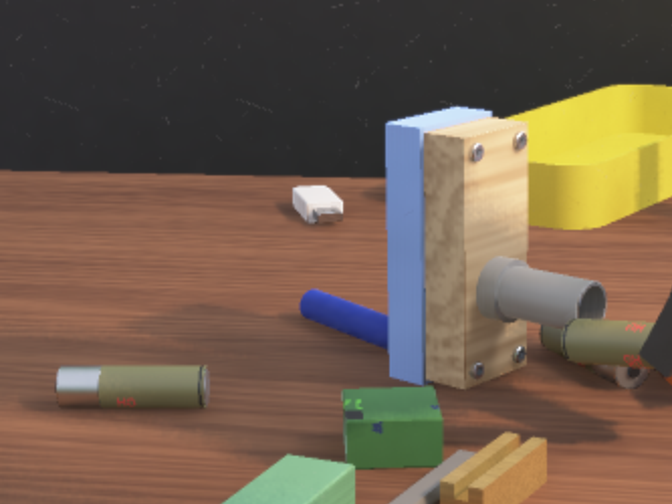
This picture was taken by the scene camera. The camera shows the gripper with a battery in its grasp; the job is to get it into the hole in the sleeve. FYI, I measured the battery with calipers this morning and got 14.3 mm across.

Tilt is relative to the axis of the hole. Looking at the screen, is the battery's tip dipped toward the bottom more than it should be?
Yes
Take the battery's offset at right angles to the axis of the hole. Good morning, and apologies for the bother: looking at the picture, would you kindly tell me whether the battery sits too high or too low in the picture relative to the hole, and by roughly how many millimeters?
Too low, by 11.4 mm
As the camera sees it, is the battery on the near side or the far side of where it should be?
the near side
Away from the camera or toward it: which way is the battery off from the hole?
toward
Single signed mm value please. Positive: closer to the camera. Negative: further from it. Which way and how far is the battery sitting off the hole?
9.5
